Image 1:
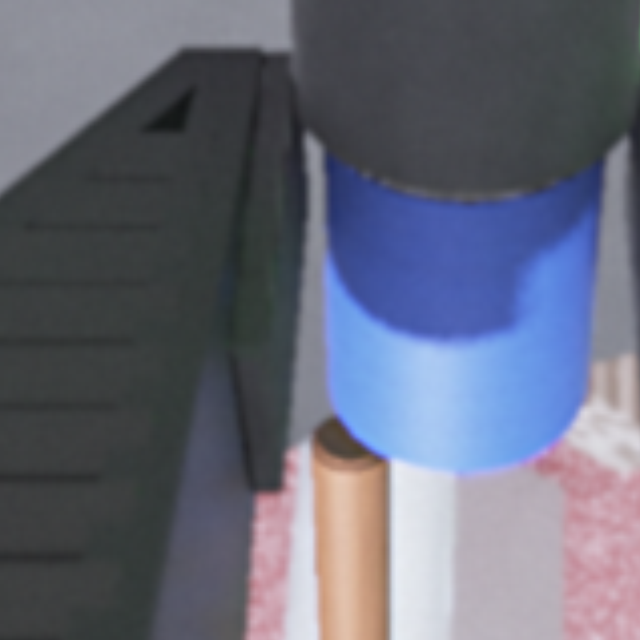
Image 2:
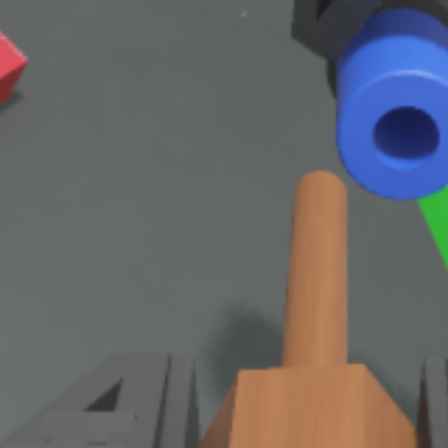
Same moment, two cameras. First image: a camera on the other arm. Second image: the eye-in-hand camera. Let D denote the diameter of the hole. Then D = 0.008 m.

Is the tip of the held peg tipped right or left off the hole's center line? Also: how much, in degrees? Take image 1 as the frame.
0°
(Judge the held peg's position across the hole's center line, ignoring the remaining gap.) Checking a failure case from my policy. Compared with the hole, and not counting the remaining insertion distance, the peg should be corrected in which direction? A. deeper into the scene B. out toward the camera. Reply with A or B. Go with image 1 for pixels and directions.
B
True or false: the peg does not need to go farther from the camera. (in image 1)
True
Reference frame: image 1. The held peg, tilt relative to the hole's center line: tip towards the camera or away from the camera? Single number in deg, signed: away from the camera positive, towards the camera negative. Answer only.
0
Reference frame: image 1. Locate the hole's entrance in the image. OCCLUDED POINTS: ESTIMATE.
(459, 380)
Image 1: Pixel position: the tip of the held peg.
(350, 436)
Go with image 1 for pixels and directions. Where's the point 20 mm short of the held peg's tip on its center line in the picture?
(354, 616)
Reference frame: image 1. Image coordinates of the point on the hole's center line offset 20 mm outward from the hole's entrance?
(454, 583)
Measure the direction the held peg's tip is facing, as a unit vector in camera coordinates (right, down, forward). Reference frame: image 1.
[0.02, -0.80, -0.59]
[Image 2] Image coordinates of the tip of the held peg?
(320, 193)
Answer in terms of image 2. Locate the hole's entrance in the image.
(405, 138)
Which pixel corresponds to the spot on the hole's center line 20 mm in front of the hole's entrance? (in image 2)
(413, 218)
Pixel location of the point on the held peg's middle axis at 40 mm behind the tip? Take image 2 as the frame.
(311, 406)
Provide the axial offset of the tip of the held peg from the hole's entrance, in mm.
12 mm
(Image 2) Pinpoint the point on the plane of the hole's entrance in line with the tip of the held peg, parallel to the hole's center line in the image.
(322, 146)
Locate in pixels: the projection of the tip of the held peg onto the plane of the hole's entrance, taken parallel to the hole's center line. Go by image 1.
(347, 310)
